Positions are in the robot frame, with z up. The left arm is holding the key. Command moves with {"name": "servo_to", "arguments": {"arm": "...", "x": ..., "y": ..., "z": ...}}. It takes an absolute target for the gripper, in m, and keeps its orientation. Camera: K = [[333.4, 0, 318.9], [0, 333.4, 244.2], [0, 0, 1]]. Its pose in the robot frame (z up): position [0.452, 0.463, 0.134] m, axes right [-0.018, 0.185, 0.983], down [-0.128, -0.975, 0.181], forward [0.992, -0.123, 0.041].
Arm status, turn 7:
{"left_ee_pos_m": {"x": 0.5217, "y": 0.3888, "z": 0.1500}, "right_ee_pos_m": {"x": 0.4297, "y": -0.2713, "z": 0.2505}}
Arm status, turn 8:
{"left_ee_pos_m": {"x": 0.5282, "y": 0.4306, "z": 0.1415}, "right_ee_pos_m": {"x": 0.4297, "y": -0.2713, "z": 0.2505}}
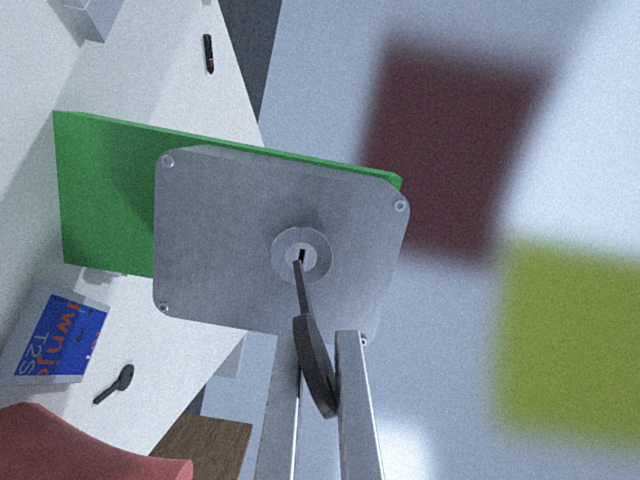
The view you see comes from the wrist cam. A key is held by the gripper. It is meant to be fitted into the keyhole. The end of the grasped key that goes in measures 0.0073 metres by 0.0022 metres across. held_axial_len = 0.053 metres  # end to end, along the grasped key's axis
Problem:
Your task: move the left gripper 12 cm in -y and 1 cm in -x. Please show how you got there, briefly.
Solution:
Now at {"x": 0.5282, "y": 0.4306, "z": 0.1415}
Move by {"x": -0.0100, "y": -0.1200, "z": 0.0000}
x: 0.5282 - 0.0100 = 0.5182
y: 0.4306 - 0.1200 = 0.3106
z: 0.1415 + 0.0000 = 0.1415
=> {"name": "servo_to", "arguments": {"arm": "left", "x": 0.5182, "y": 0.3106, "z": 0.1415}}
